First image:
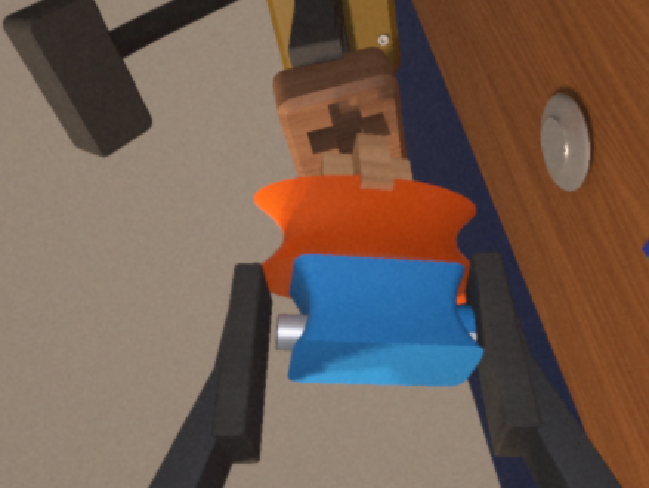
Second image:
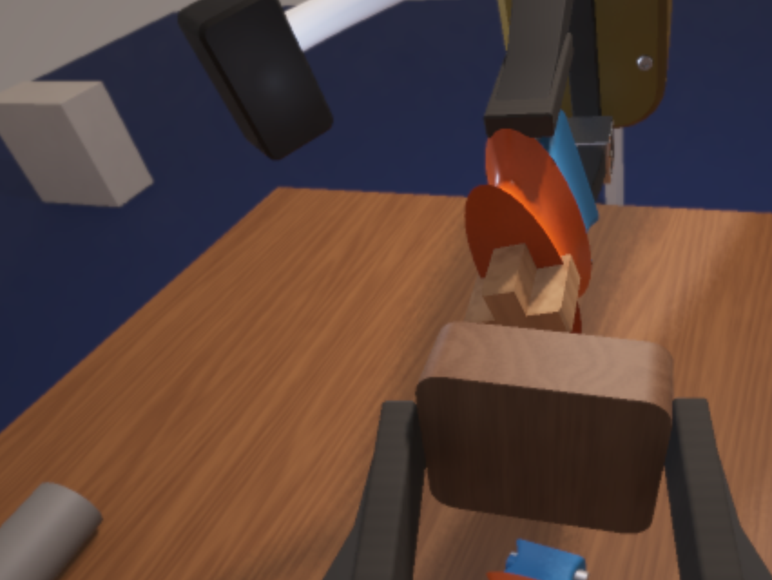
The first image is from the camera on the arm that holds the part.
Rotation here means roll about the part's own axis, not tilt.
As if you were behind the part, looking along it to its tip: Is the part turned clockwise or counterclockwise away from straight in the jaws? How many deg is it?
clockwise, 12 deg

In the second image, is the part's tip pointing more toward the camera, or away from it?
toward
